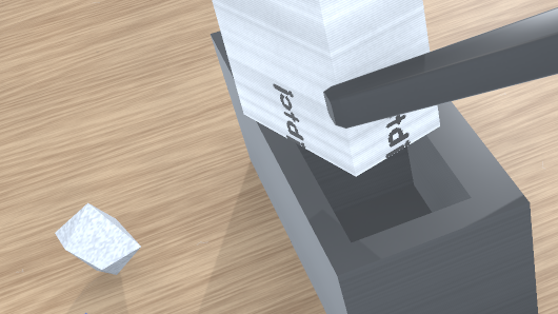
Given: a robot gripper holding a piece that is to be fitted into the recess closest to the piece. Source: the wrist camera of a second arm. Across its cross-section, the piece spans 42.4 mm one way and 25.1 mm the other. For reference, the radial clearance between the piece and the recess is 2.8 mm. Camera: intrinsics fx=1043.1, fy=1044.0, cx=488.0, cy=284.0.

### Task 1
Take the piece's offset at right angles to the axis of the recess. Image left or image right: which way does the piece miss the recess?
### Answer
Image left

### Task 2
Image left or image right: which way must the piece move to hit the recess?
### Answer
Image right

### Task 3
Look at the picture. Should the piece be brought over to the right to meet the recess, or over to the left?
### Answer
right

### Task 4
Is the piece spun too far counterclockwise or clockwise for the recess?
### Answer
Counterclockwise

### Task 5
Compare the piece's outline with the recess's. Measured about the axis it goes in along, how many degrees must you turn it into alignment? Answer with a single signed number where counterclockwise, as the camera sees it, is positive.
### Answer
-21 degrees

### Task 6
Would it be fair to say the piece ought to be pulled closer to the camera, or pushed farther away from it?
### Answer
pushed

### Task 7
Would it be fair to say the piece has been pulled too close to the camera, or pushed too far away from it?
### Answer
pulled

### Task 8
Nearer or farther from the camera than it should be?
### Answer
nearer

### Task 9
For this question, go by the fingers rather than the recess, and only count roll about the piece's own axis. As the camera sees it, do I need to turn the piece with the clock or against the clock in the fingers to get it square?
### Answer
with

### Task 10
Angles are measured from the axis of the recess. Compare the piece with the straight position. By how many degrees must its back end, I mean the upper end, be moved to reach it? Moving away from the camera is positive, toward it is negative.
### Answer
-5°
